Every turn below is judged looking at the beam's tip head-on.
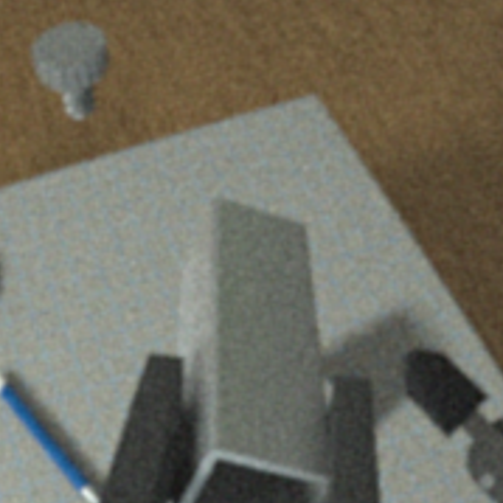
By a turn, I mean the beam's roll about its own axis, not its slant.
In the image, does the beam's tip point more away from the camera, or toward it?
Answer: Away
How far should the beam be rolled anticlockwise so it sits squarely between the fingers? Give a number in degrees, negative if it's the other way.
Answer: -16.6
